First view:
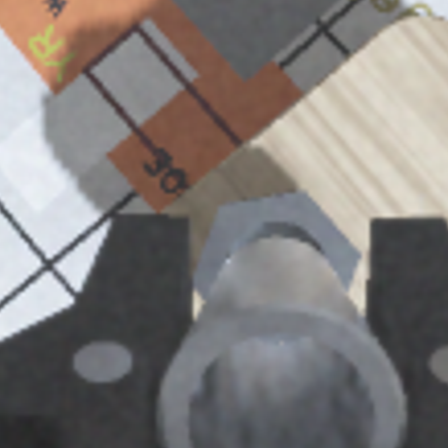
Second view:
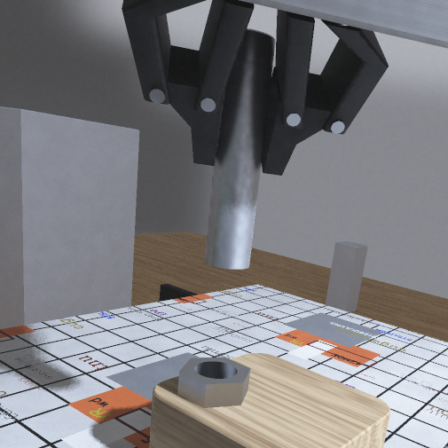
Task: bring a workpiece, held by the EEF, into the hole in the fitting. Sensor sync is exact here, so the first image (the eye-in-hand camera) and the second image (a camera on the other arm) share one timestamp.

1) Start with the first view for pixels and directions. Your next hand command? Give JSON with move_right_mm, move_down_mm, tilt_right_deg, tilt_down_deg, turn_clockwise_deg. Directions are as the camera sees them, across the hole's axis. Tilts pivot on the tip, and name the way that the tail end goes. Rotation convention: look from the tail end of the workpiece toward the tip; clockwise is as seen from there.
{"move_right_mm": 0.0, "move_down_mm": 0.0, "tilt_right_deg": 0, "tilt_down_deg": 0, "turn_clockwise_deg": 0}
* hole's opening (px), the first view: (276, 270)
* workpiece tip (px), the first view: (276, 298)
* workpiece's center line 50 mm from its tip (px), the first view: (279, 356)
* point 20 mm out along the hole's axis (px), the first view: (276, 281)
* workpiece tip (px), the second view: (226, 264)
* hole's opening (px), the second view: (216, 369)
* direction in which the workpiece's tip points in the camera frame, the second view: [-0.14, 0.95, 0.29]
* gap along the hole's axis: 44.3 mm
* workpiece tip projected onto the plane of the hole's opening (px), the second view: (216, 369)
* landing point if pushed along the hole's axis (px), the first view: (275, 270)
